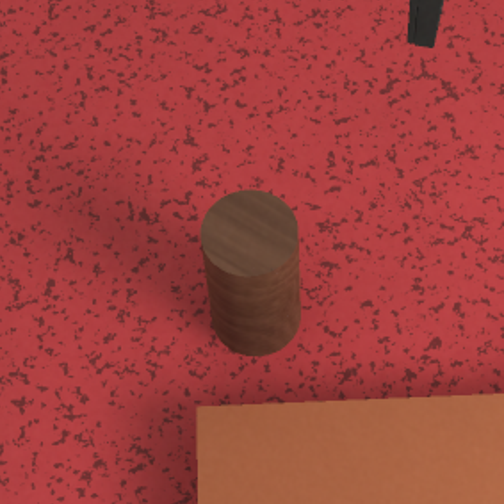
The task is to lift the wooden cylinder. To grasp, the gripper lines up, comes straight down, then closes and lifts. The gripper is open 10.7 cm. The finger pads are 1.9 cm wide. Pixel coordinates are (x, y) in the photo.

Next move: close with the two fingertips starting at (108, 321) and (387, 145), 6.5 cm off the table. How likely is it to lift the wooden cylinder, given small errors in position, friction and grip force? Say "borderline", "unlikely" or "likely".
unlikely
